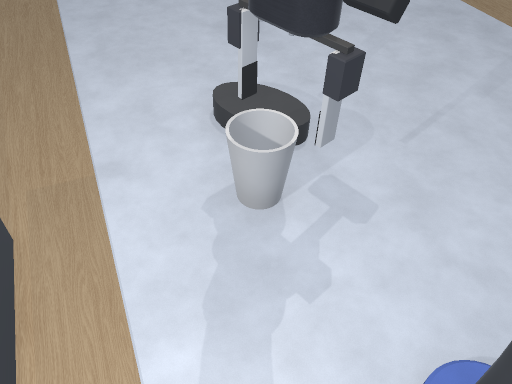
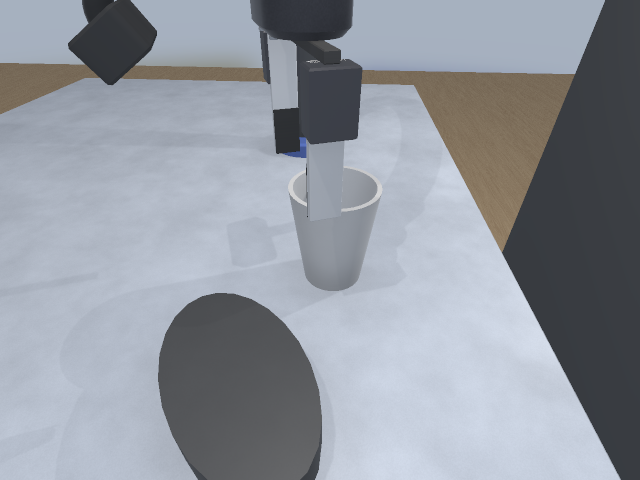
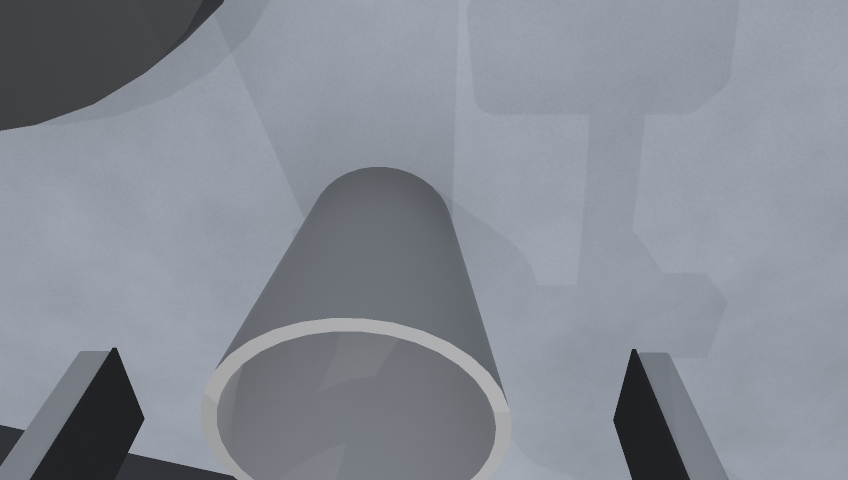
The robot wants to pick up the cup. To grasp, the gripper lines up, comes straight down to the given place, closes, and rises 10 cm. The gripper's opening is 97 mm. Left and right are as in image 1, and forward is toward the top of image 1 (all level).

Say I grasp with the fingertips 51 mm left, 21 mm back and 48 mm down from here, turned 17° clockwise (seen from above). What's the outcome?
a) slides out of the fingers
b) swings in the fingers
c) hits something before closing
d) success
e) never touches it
a
